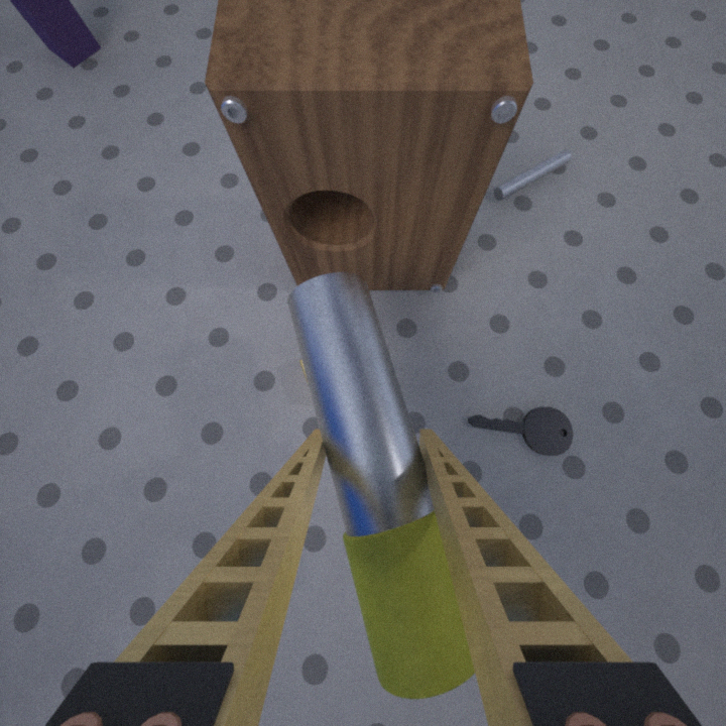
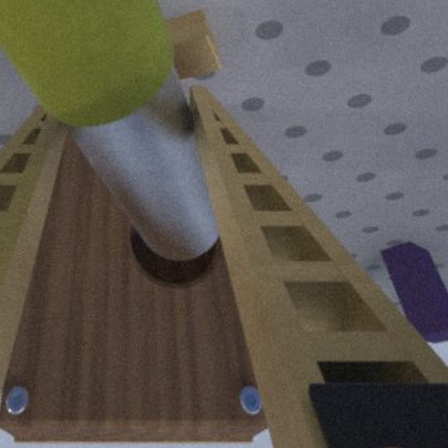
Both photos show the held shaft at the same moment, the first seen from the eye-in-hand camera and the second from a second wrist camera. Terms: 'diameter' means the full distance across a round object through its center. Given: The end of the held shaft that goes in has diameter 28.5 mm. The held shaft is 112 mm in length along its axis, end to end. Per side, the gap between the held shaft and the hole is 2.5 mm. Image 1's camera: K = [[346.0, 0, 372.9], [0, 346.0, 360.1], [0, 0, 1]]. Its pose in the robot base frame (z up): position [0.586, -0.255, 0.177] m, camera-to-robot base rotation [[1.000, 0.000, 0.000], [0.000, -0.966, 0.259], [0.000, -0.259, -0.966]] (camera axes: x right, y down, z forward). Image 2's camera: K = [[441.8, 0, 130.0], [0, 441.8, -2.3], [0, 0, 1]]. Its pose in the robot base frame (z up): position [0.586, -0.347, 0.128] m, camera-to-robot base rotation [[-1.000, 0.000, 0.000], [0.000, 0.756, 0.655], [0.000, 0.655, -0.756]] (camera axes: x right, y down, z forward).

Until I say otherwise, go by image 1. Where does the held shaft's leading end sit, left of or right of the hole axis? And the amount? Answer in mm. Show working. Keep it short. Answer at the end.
Tip at (328, 295), hole at (331, 224)
Gap along the axis ≈ 33.4 mm
Pushed straight in, it lands at (331, 213)
Its miss has a component of 1.1 px left
Scale that way ≈ 2.62 px/mm
Offset = 1.1 / 2.62 = 0.4 mm
Final answer: left, 0.4 mm
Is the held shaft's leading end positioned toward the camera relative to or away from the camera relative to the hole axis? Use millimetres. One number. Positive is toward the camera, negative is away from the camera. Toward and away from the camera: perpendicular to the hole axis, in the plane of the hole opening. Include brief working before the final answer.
Image 1: tip at (328, 295), hole at (331, 224)
Image 2: tip at (179, 212), hole at (173, 232)
Let g be the gap along the axis, d the offset away from image 1's camera, and s the offset to the right in image 1
s ≈ -0.4 mm
In image 1 it looks 23.1 mm out along the axis: 0.81 g + 0.59 d = 23.1
In image 2 it looks 6.3 mm out along the axis: 0.37 g + 0.93 d - 0.09 s = 6.3
Solving: g = 33.2 mm, d = -6.5 mm
Final answer: 6.5
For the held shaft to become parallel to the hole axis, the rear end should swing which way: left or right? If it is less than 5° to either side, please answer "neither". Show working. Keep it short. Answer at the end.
Tip at (328, 295)
50 mm back along its center line: (368, 433)
If it were straight, that would be at (322, 440)
The difference has a component of 44.9 px right
At about 3.17 px/mm, that's 44.9 / 3.17 = 14.2 mm
Its rear end leans asin(14.2 / 50) = 16° that way, so its tip points left
Final answer: left
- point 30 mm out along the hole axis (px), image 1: (329, 294)
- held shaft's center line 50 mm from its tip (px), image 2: (137, 128)
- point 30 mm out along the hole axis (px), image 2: (178, 196)
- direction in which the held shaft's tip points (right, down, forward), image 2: [0.29, 0.73, 0.63]
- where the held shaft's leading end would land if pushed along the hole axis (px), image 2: (173, 251)
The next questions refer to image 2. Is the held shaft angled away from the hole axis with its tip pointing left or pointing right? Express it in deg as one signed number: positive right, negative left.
16
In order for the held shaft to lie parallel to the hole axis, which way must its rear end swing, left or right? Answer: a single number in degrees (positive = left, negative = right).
-16
